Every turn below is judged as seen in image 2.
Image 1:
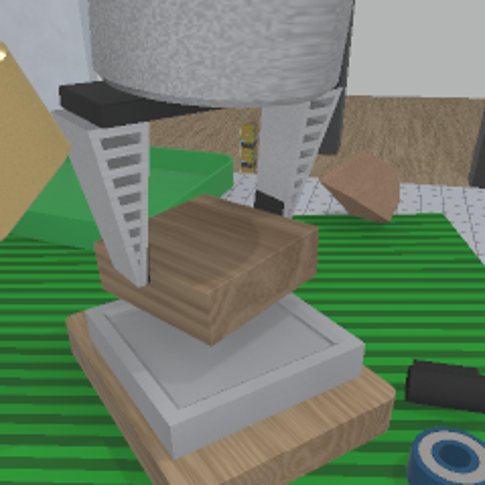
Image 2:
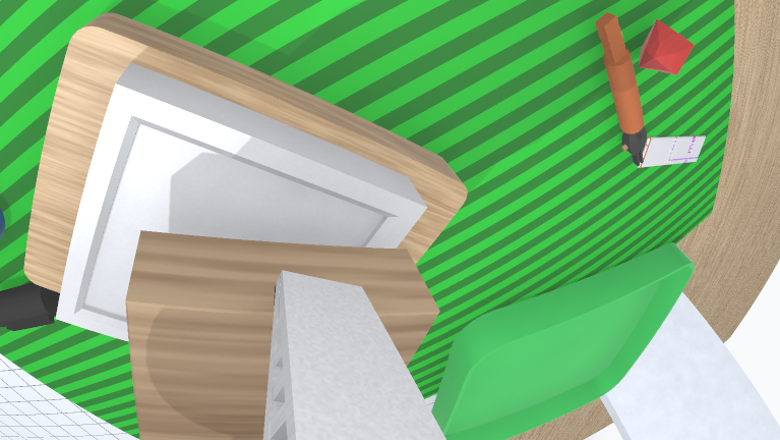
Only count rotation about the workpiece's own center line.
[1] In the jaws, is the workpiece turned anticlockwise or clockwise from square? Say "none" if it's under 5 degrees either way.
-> Anticlockwise
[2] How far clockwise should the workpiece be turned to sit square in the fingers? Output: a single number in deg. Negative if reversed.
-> 7
